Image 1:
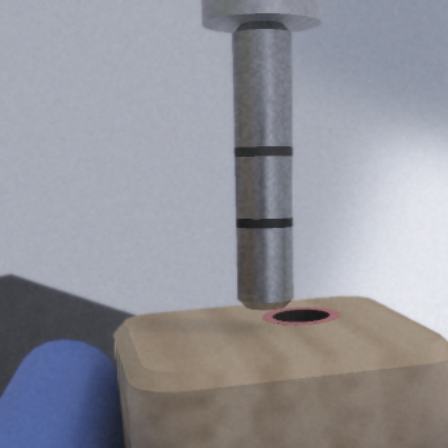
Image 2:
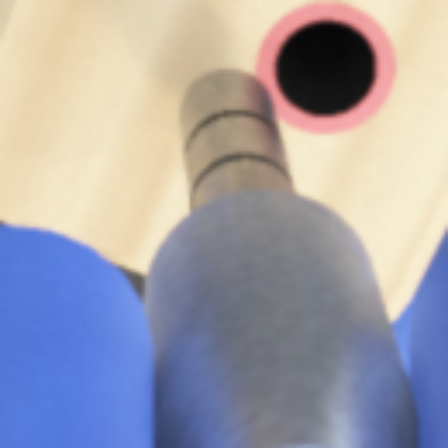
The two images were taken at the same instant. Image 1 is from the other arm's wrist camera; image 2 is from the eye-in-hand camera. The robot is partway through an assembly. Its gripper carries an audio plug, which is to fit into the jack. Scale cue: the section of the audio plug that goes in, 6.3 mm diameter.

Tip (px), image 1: [265, 306]
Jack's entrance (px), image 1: [301, 315]
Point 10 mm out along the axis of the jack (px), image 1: [298, 232]
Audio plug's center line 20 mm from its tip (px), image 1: [263, 123]
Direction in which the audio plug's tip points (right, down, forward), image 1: [0.01, 0.97, 0.22]
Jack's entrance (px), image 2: [325, 68]
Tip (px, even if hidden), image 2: [226, 109]
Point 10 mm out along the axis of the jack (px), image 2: [333, 124]
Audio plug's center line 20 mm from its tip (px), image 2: [247, 226]
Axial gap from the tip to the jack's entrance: 2 mm
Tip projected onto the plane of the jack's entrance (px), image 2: [226, 96]
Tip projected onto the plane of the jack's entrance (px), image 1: [266, 328]
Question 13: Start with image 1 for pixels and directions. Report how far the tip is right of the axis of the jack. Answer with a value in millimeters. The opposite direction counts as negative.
-4
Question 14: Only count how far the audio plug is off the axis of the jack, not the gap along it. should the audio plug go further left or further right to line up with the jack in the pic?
further right
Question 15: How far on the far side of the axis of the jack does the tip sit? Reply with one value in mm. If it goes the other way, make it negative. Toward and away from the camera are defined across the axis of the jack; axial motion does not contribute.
-6
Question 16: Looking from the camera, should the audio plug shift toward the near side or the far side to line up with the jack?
Far side
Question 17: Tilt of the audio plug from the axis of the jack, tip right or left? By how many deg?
1.5° left
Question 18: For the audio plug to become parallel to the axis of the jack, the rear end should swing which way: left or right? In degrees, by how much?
1.5° left
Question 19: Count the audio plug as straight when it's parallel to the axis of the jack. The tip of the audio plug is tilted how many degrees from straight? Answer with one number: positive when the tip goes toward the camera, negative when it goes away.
+3.2°
